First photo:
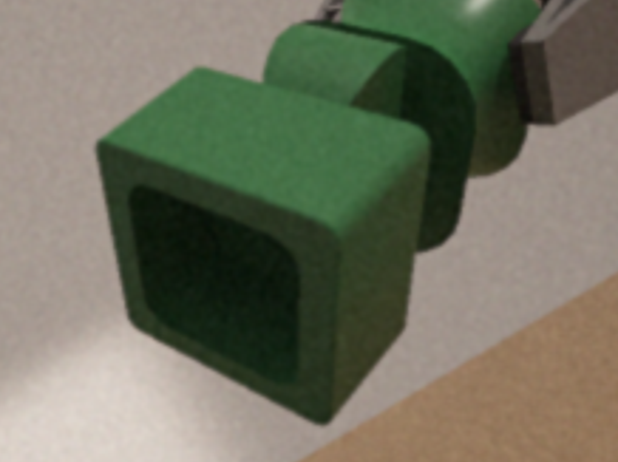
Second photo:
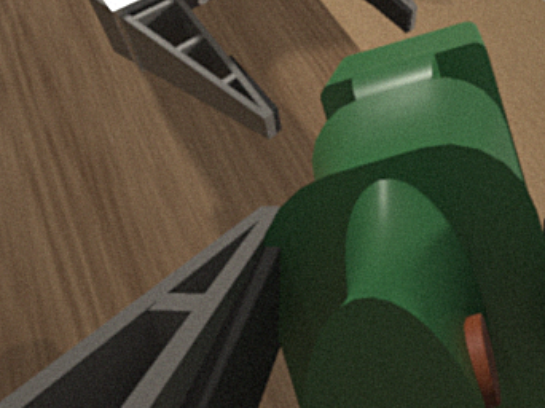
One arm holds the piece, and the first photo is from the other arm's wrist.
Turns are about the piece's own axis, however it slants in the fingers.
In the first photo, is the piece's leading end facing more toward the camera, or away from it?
toward

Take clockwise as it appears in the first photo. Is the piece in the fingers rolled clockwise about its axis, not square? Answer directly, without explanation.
yes

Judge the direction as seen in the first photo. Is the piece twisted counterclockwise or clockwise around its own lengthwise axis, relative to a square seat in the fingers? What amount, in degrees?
18.6° clockwise
